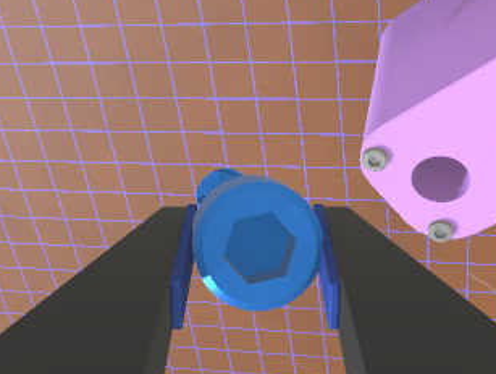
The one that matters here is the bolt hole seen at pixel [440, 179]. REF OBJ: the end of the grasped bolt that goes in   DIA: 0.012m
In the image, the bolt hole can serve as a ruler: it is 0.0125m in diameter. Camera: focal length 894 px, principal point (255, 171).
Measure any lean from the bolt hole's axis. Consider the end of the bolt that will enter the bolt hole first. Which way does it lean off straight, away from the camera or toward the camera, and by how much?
Away from the camera, 35°

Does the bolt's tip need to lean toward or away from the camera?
It needs to lean toward the camera.

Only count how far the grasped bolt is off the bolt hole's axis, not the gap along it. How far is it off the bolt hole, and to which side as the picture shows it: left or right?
44 mm to the left

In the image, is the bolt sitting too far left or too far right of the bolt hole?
Left

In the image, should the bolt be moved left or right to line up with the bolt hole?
Right

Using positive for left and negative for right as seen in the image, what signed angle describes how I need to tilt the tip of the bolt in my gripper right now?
-13°

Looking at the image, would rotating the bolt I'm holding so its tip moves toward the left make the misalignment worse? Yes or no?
Yes
